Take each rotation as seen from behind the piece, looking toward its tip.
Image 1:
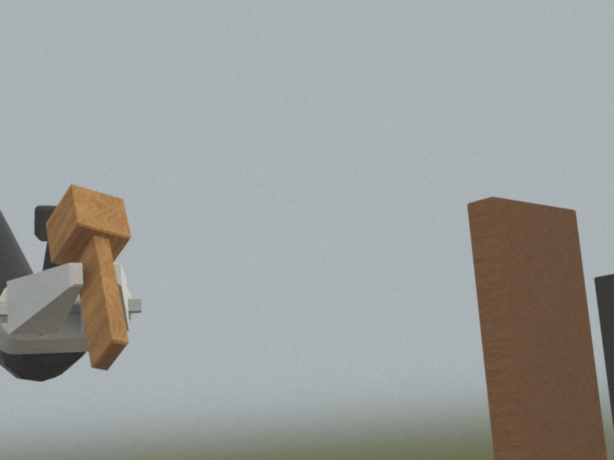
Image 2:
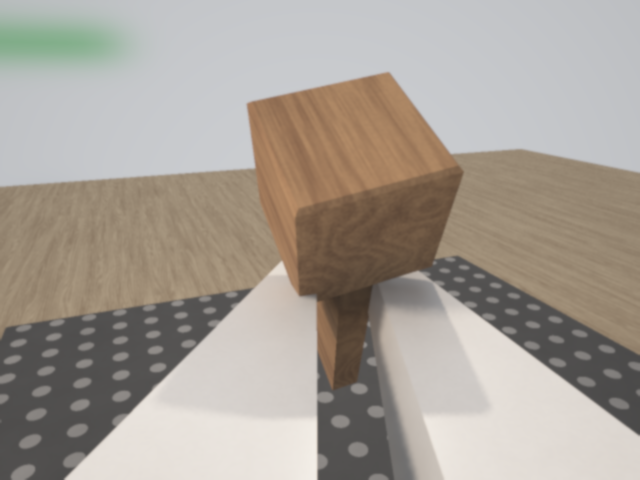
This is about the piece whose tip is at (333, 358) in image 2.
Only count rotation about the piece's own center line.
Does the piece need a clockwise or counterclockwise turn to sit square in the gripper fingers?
Clockwise
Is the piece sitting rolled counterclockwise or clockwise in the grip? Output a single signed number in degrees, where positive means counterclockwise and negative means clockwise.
+19
